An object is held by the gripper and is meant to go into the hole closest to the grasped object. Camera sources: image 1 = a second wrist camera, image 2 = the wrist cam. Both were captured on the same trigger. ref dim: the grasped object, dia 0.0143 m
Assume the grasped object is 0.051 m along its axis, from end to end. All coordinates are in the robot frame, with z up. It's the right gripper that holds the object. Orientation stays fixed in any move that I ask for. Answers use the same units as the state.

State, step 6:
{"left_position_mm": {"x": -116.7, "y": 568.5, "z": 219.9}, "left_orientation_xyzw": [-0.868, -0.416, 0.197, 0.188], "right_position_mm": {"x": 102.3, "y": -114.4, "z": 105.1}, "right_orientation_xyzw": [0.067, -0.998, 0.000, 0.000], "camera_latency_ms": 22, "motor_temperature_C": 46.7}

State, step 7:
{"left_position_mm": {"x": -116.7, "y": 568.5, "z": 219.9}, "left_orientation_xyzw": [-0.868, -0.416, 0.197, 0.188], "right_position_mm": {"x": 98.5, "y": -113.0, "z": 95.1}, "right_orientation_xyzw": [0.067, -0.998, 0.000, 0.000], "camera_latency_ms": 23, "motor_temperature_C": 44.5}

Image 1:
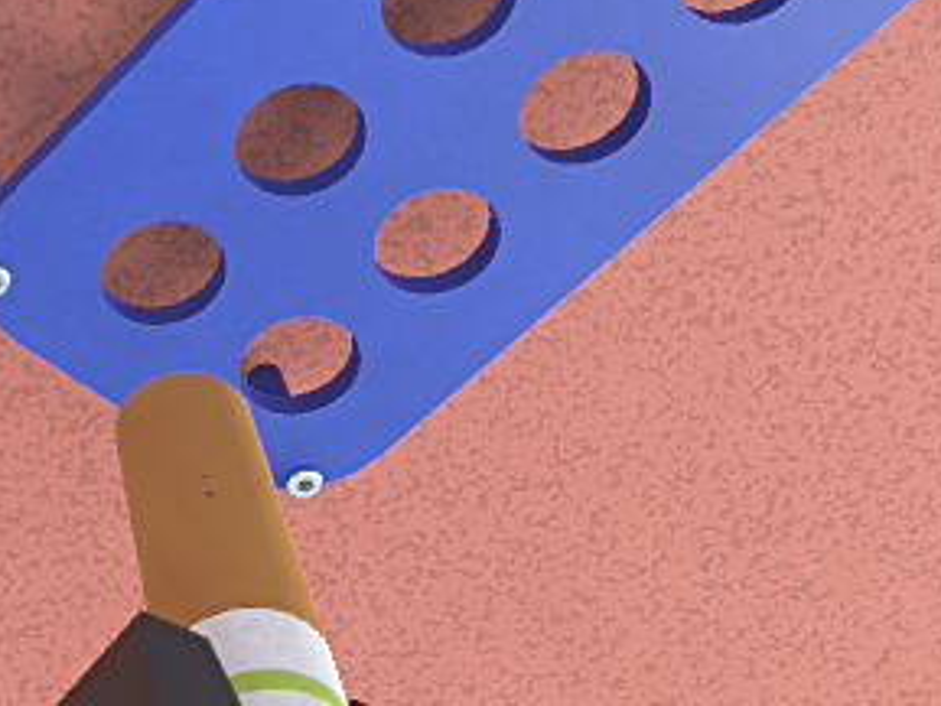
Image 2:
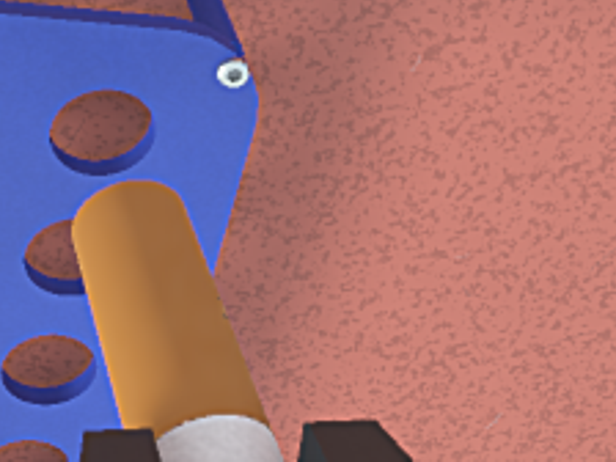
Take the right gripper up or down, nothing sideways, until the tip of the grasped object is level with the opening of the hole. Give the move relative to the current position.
{"x": 0.0, "y": 0.0, "z": -21.2}
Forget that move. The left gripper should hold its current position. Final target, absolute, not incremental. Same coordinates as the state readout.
{"x": -116.7, "y": 568.5, "z": 219.9}
